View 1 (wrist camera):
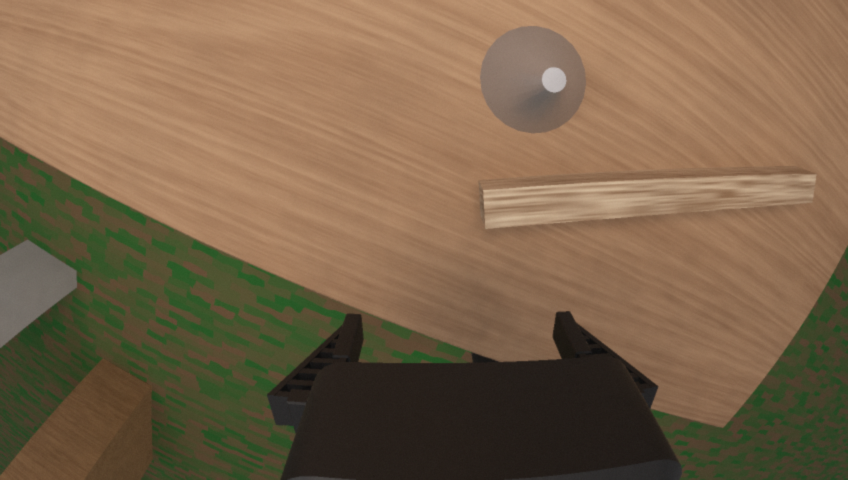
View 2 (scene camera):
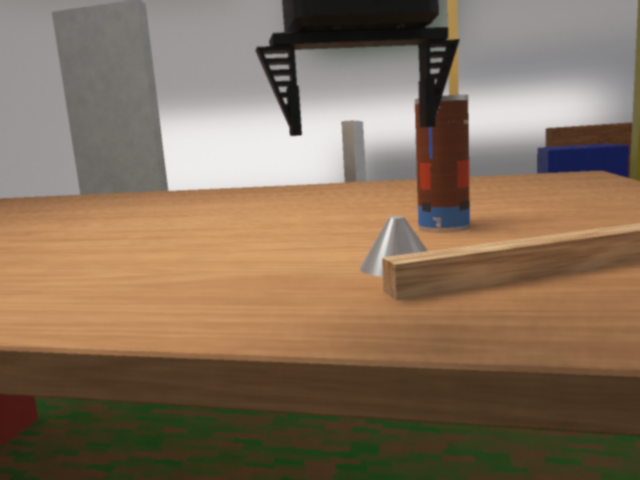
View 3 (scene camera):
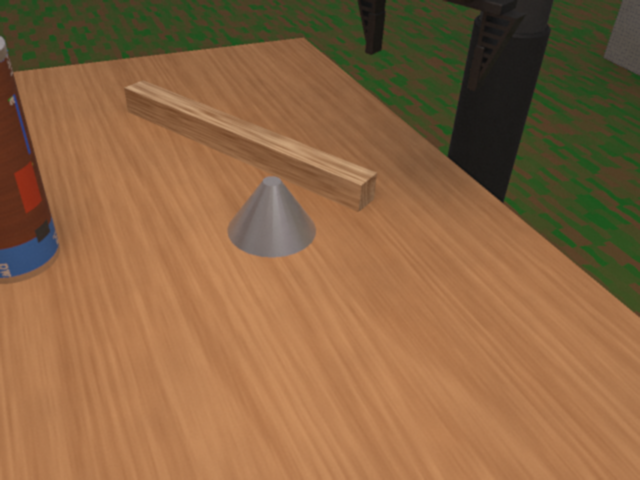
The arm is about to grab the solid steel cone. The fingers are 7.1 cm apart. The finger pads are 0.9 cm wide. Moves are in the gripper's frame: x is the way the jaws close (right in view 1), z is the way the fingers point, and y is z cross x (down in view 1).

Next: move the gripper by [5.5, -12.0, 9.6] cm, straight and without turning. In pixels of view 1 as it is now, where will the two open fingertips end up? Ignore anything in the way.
[487, 18] and [613, 29]

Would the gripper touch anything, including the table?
No.

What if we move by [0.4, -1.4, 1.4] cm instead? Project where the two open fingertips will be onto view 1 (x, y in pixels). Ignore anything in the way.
[375, 276] and [557, 275]

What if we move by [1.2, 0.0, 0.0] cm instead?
[396, 327] and [584, 323]

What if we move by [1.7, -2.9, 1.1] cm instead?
[407, 241] and [596, 240]

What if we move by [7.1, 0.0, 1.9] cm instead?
[542, 299] and [685, 293]

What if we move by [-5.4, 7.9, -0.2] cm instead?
[270, 457] and [414, 467]

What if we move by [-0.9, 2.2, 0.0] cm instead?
[344, 371] and [523, 370]

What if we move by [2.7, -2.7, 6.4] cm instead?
[435, 205] and [577, 206]
